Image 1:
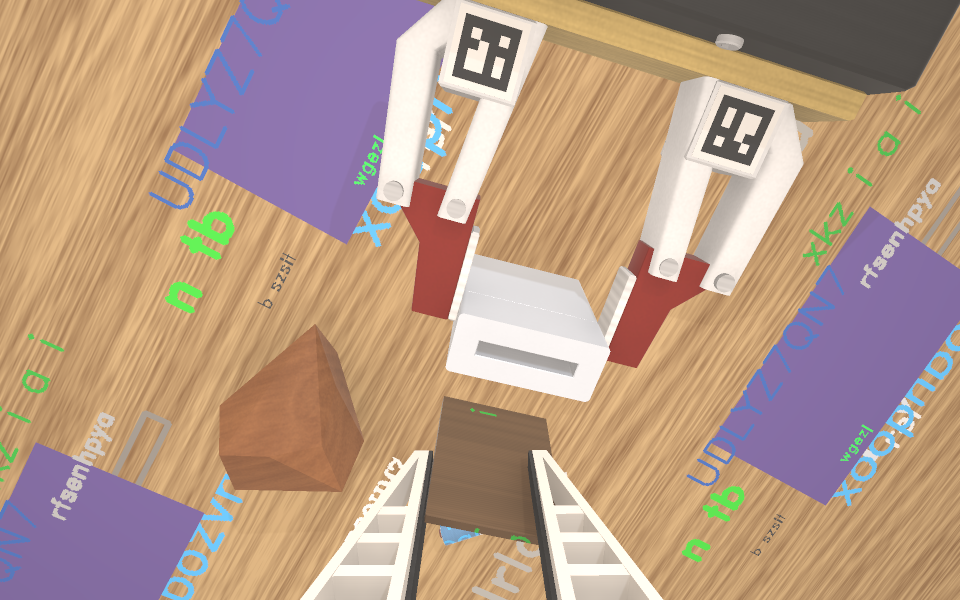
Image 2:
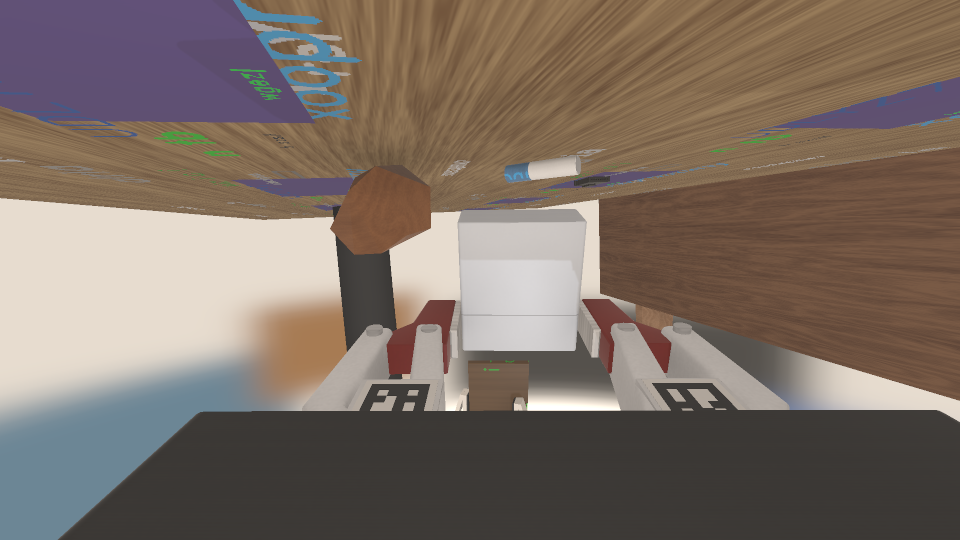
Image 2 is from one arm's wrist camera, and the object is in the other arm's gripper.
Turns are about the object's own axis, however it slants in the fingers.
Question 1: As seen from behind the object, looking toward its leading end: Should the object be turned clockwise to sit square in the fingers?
no
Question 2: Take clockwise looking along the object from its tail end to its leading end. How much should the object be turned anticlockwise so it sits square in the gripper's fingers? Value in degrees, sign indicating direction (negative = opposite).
+15
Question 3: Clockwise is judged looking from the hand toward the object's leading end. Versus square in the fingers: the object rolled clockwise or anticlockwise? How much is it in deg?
clockwise, 15°
